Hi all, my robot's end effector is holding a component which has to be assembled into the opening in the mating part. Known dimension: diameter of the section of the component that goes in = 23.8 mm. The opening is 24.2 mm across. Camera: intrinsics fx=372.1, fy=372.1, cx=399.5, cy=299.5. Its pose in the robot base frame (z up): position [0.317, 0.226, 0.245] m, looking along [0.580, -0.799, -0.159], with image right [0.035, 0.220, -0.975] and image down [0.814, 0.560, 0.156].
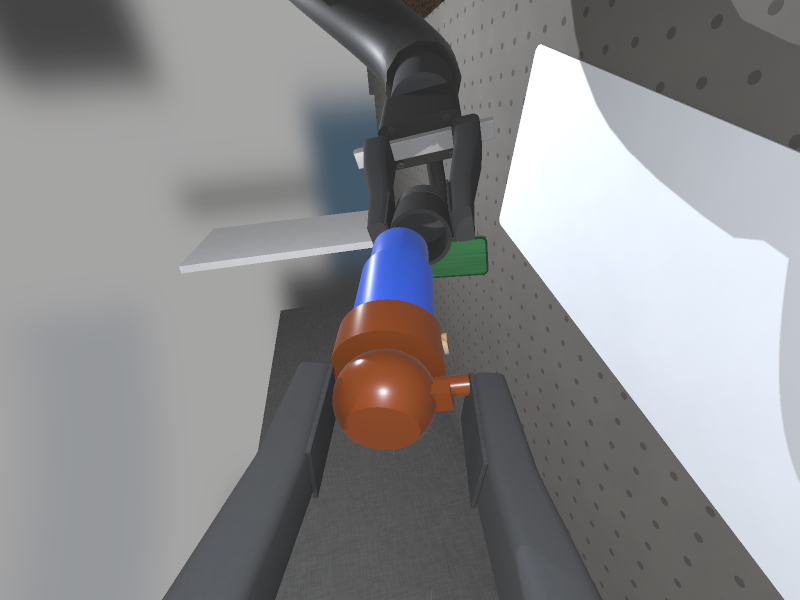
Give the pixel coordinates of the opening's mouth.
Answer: (420, 239)
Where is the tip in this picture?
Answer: (400, 250)
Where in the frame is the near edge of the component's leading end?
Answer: (403, 227)
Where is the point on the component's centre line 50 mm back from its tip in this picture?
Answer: (391, 333)
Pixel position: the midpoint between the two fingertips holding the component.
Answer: (400, 391)
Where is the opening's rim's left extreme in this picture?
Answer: (392, 234)
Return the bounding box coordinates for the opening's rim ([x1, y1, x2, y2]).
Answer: [392, 212, 447, 263]
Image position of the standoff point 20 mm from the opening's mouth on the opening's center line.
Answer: (417, 261)
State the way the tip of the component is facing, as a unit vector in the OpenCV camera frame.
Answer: [0.06, -0.64, 0.77]
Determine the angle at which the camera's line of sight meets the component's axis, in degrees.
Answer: 32.1°
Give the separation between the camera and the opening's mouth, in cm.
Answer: 16.5 cm
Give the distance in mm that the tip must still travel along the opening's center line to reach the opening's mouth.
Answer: 7.5 mm
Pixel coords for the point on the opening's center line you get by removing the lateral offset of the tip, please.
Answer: (419, 247)
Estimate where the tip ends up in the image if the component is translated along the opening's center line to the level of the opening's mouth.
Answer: (402, 242)
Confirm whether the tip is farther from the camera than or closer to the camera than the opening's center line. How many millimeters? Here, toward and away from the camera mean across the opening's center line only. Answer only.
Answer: Farther, 3.2 mm
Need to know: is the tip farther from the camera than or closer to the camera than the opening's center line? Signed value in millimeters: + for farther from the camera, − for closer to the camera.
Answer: 3.2
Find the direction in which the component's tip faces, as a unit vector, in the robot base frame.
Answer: [-0.07, -0.96, -0.28]
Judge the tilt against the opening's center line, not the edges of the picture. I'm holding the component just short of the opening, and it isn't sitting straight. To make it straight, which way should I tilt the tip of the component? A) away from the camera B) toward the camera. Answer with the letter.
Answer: A
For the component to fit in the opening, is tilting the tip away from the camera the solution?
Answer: Yes
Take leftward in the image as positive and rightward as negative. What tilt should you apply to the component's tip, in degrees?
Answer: -2.8°
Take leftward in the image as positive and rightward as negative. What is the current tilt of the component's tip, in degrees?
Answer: 2.8°
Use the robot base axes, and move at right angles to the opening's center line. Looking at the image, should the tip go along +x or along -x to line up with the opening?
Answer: -x
